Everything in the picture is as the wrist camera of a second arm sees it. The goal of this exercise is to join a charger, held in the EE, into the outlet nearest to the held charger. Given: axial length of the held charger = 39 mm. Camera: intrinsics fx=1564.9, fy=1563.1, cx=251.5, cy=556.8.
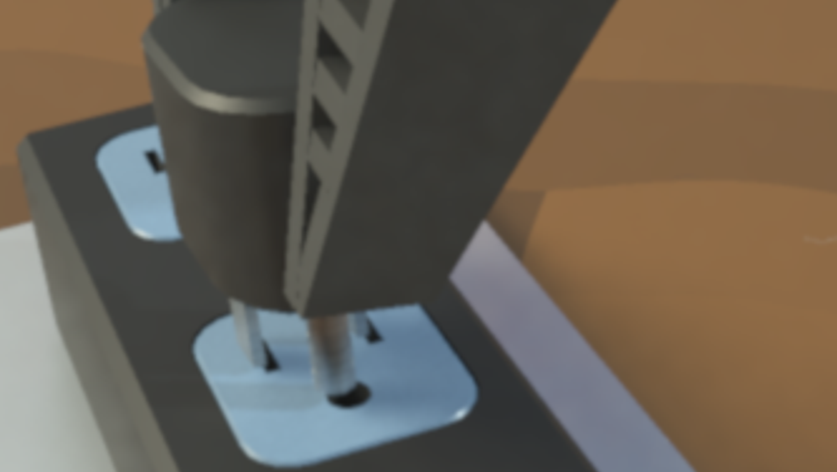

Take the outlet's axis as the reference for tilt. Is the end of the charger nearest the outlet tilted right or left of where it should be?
right
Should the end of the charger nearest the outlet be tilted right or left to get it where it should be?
left
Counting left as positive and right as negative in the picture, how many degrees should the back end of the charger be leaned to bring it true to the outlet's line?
-2.1°
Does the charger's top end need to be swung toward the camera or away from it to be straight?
The top end needs to be swung toward the camera.
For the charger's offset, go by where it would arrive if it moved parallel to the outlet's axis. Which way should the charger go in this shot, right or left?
It should go right.
